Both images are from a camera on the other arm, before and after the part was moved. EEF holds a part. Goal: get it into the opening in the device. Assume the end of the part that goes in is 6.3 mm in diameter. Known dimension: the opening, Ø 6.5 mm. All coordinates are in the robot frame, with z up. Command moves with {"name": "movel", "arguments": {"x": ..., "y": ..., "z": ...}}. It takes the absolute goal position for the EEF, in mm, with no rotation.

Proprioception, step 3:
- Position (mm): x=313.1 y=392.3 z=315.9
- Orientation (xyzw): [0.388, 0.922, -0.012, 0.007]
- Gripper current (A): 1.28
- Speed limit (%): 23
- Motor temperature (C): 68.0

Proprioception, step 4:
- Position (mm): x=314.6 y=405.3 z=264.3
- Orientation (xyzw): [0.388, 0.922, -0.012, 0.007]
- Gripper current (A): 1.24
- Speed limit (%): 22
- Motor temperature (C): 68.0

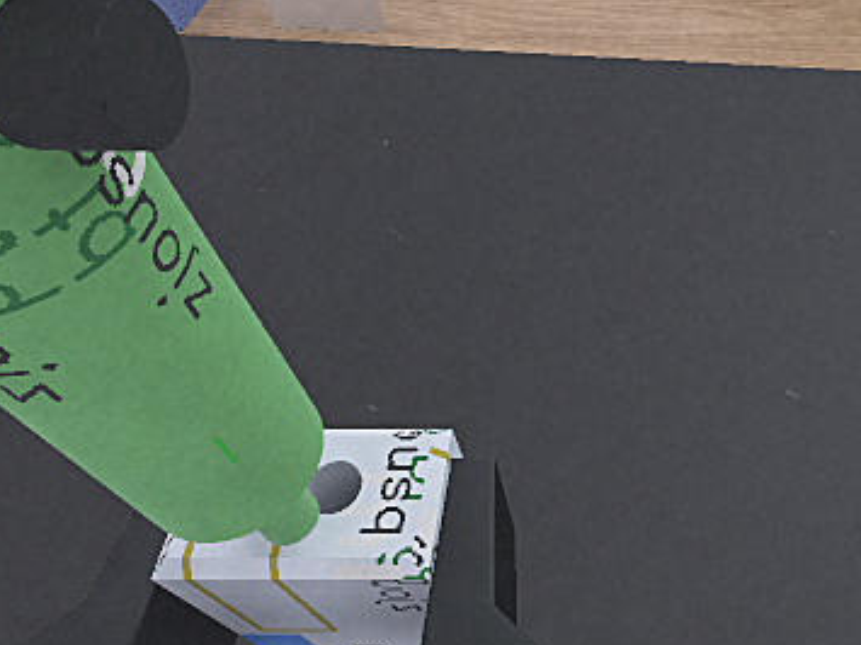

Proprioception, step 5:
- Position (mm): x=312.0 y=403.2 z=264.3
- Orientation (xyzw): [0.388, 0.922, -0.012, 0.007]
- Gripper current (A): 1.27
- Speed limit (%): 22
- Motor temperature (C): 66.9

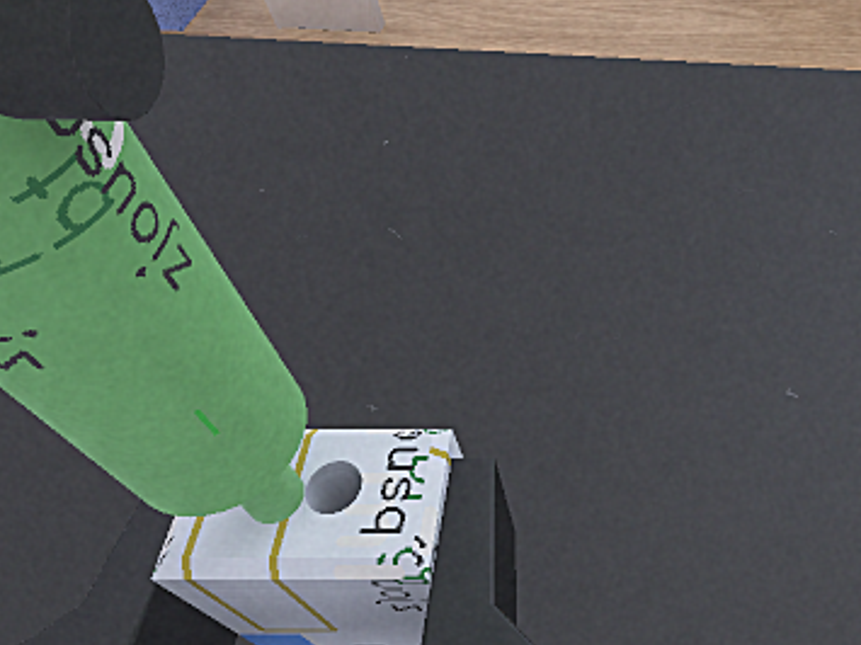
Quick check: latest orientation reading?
[0.388, 0.922, -0.012, 0.007]

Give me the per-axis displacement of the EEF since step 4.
x=-2.6 y=-2.1 z=0.0
